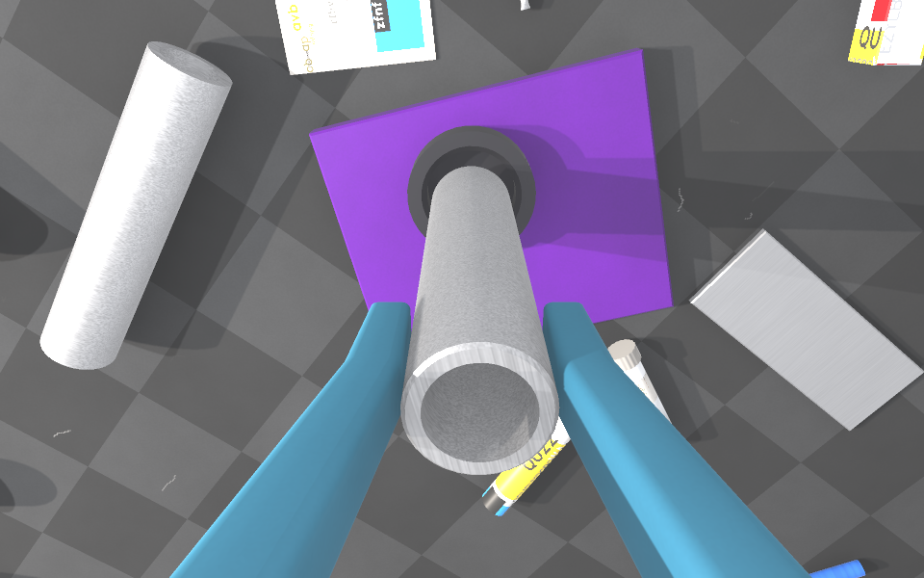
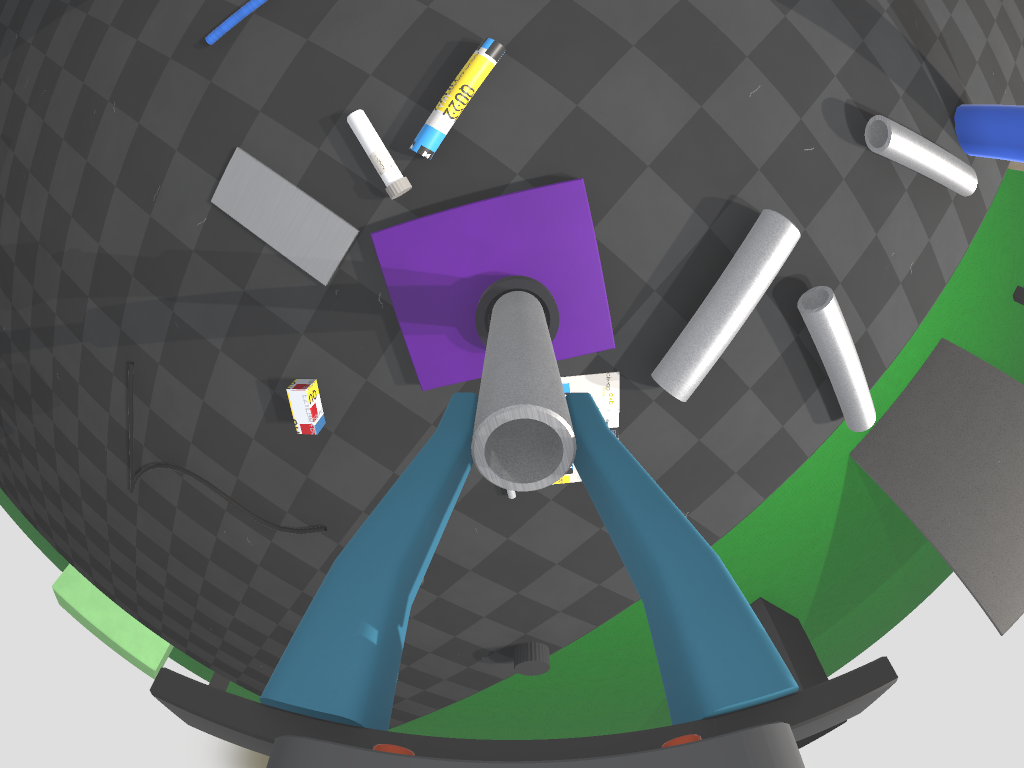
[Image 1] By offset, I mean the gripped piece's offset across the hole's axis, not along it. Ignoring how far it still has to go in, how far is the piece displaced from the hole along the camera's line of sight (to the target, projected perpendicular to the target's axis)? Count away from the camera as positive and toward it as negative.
+3 mm
